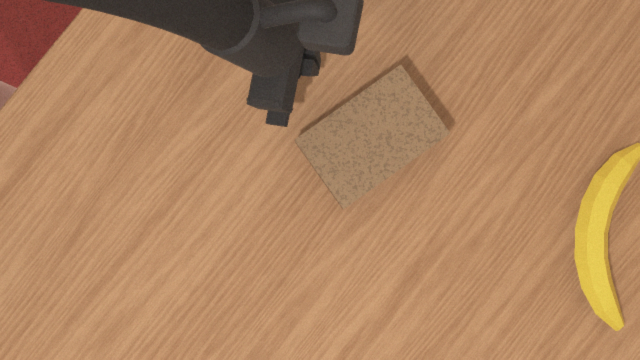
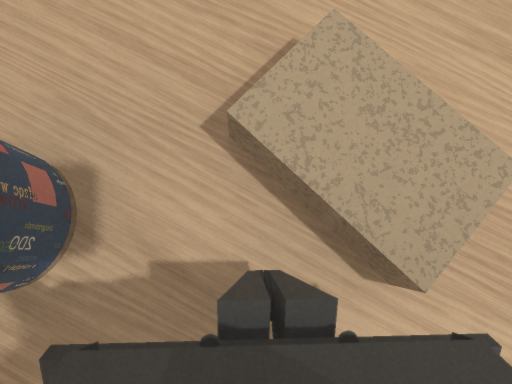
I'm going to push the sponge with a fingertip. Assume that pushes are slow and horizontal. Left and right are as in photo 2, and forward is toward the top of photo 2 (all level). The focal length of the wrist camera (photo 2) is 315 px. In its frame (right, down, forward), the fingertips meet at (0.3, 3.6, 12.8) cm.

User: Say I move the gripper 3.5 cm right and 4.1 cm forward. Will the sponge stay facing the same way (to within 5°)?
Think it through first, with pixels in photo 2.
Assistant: The push goes from (263, 279) to (343, 181).
In photo 2, it goes mostly up.
The center of mass is at (362, 150). Projected to the push's height, it's at (369, 145).
The push's line passes through the center of mass.
Pushing up, through the center of mass, slides it with almost no turn.
Answer: Yes.
